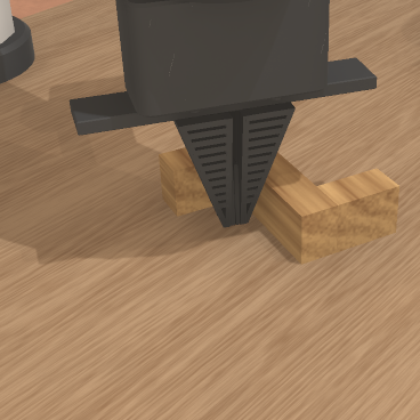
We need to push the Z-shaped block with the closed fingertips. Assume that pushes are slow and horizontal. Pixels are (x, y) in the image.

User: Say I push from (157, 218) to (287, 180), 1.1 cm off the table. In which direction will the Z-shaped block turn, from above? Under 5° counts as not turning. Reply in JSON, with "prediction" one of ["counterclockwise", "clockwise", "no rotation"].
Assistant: {"prediction": "clockwise"}
